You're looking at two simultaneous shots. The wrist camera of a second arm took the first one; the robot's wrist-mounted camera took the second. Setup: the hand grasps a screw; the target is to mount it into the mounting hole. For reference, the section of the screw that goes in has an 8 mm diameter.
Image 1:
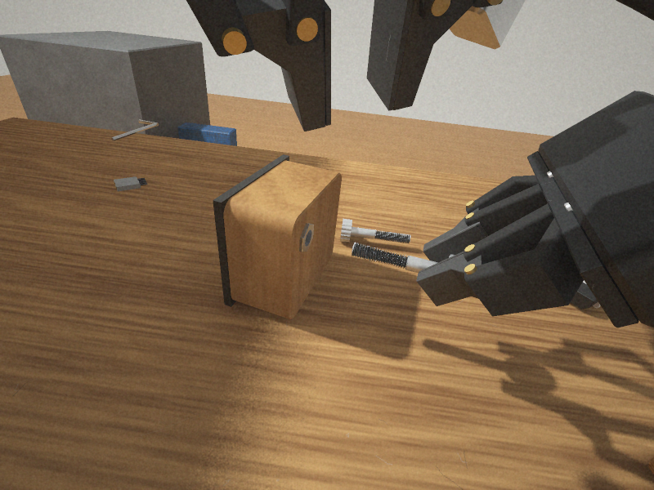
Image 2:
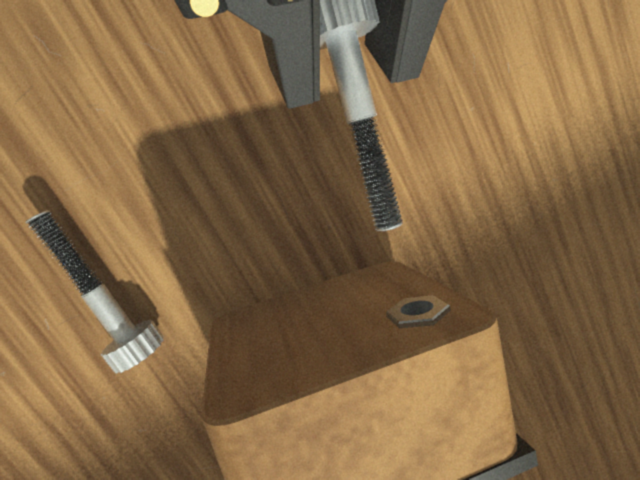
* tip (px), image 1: (353, 249)
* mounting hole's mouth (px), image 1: (308, 238)
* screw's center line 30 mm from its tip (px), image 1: (409, 263)
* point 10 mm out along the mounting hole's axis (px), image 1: (325, 243)
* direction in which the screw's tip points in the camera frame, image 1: [-0.95, -0.24, 0.20]
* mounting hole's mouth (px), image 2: (416, 307)
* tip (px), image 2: (389, 226)
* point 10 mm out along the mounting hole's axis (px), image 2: (409, 275)
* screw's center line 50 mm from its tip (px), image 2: (339, 32)
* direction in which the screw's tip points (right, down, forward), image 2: [0.28, 0.93, 0.23]
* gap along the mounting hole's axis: 24.8 mm
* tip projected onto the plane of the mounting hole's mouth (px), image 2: (407, 309)
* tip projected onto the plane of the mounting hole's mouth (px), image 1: (310, 237)
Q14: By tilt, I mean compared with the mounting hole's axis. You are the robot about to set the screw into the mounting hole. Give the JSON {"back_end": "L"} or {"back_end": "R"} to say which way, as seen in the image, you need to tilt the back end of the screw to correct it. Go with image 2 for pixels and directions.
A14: {"back_end": "R"}
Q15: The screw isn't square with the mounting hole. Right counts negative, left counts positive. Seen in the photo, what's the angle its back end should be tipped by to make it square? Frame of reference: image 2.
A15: -2°
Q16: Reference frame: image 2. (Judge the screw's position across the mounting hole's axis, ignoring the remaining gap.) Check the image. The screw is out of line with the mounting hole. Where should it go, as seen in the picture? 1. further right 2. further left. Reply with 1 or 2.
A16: 1
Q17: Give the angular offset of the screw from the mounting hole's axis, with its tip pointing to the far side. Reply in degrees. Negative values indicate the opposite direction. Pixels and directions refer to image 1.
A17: -2
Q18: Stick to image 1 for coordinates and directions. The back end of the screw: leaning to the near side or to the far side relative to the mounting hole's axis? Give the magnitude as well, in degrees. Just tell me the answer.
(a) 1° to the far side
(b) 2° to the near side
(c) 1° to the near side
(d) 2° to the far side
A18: d
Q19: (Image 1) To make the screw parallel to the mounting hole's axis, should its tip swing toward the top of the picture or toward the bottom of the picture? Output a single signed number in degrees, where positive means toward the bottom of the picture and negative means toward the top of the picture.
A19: -1
